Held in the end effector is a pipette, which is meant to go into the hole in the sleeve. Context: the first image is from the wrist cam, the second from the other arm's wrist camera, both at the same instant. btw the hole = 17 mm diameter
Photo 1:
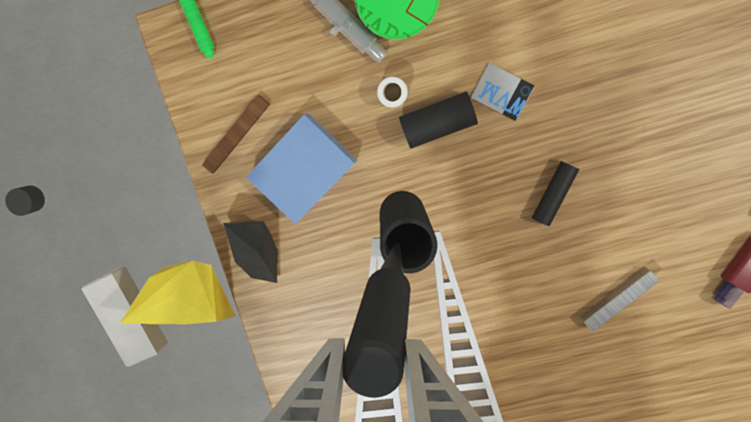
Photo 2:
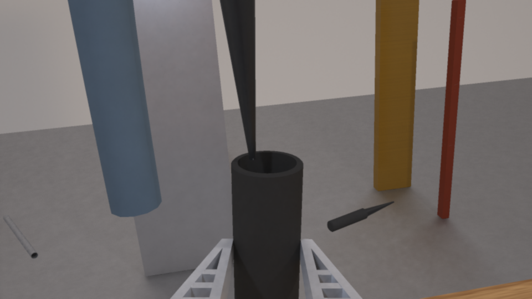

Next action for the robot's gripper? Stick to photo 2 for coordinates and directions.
Tilt the pipette's rear end 4.7 degrees right, pivoting on its tip. Shift the pipette 4.2 mm right. Then push it straight in.
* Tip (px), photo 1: [396, 245]
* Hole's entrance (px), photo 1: [408, 246]
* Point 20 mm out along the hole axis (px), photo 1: [411, 262]
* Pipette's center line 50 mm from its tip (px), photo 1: [387, 292]
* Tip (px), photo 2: [252, 158]
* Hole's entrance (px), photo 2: [267, 162]
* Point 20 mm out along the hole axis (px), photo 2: [267, 93]
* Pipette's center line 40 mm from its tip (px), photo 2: [238, 13]
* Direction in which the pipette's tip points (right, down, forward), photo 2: [0.08, 0.94, 0.32]
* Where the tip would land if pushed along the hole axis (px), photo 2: [252, 160]
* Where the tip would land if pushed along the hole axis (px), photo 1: [396, 245]
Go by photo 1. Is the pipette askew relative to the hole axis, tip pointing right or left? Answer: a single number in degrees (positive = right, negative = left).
4.7
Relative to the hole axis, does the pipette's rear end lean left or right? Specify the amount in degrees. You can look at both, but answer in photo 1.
Left, 4.7 degrees
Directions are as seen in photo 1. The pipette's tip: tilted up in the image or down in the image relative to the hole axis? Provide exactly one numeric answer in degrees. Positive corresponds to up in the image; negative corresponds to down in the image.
0.1
